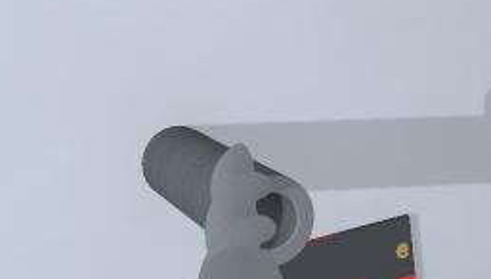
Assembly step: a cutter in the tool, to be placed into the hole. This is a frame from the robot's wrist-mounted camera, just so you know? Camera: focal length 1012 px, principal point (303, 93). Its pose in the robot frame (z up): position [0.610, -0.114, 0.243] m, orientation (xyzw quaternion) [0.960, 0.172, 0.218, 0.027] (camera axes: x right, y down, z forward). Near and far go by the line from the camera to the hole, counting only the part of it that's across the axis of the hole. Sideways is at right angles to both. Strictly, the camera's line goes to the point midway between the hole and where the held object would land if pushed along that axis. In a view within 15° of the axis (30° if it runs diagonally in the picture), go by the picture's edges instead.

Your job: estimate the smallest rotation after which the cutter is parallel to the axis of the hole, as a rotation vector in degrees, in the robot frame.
[-8, 19, 0]

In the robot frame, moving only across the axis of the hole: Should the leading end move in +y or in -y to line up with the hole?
-y

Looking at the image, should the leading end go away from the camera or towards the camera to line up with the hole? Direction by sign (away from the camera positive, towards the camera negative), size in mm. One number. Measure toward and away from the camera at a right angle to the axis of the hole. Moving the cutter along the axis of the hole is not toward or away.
12.6

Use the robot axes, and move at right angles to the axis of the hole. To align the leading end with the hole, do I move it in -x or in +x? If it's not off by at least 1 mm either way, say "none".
+x

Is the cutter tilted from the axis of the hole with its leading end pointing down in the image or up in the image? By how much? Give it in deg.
Up, 11.9°

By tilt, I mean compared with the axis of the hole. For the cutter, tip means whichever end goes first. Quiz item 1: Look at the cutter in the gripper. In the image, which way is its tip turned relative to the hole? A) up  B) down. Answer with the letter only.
A

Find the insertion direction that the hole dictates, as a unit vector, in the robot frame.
[0.00, 0.00, -1.00]

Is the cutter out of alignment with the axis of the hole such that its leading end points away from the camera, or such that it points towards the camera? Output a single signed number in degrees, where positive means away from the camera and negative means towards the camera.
17.1

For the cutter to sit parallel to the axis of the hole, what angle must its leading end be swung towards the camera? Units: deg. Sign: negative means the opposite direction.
17.1

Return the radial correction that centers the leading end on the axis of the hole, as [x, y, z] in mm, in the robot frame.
[11.2, -8.0, 0.0]
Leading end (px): (241, 170)
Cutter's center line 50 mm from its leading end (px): (240, 249)
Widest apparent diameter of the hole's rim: 58 px
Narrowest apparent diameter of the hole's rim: 51 px
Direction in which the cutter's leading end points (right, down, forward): [-0.06, -0.15, 0.99]
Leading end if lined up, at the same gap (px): (277, 225)
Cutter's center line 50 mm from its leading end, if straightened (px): (361, 237)
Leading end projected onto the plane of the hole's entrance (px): (236, 167)
